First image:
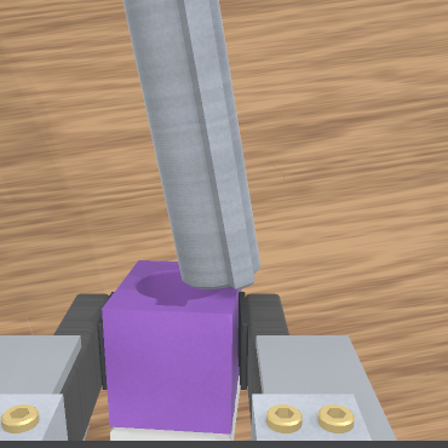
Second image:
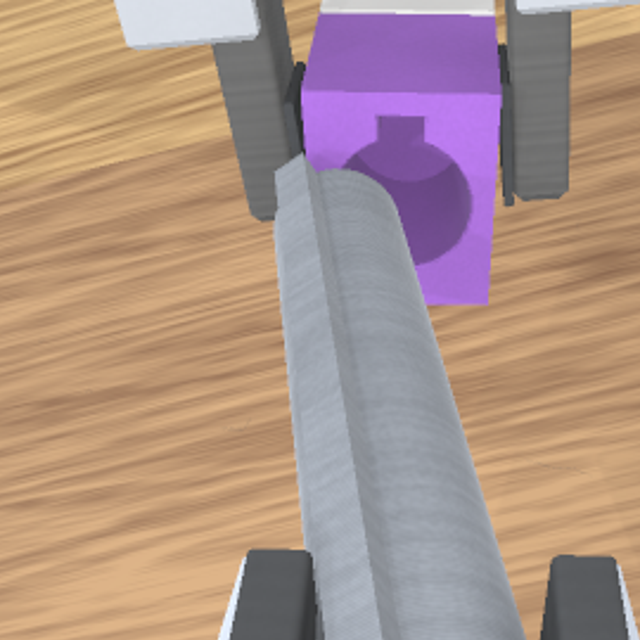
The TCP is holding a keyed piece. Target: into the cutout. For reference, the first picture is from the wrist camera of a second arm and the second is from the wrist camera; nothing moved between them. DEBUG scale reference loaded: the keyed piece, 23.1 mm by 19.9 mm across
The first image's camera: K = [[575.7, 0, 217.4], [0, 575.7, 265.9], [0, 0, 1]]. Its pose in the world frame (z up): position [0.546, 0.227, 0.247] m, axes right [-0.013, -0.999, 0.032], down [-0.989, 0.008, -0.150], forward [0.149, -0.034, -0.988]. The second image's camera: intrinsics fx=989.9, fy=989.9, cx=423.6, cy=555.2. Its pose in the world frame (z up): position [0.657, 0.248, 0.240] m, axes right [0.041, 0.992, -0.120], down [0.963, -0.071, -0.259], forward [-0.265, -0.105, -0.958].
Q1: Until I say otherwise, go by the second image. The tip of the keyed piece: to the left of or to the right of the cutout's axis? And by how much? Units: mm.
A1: left, 9.8 mm

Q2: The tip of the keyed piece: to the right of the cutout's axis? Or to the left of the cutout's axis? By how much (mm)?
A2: left, 9.8 mm

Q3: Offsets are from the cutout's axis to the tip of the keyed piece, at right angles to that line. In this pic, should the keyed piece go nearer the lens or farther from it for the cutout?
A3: Nearer

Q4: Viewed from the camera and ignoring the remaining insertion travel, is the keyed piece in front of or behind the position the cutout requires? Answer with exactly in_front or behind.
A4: behind

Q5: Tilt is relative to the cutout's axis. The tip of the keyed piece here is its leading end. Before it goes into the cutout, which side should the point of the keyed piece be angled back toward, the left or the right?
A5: It should be angled back toward the right.

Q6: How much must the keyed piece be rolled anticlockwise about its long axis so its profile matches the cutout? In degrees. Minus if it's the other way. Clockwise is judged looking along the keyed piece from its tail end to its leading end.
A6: -30

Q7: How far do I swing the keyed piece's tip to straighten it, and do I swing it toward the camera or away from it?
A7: 5°, toward the camera

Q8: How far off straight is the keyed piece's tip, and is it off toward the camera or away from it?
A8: 5°, away from the camera

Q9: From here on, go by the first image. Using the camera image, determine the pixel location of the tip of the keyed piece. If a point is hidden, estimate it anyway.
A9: [221, 274]

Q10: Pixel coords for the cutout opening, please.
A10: [179, 283]

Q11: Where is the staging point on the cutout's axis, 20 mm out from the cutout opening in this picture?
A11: [178, 204]

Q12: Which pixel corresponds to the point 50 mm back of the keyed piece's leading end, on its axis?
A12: [183, 65]

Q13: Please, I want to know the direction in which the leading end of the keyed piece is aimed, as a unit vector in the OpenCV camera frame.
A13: [0.17, 0.92, 0.35]

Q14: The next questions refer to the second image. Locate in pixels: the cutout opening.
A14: [401, 207]

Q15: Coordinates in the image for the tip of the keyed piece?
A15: [336, 228]

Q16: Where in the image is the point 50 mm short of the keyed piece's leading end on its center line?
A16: [373, 414]

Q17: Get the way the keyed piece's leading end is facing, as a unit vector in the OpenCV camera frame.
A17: [-0.15, -0.69, 0.71]

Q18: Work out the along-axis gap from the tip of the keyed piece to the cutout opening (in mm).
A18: 1.9 mm

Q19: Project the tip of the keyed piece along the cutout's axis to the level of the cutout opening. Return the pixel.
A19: [337, 221]

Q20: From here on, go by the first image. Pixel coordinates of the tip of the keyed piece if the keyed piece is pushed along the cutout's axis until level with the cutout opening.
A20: [221, 281]

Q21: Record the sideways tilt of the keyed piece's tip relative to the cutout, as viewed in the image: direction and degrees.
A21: Right, 10°

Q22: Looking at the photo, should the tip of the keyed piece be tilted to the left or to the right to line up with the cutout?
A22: To the left.
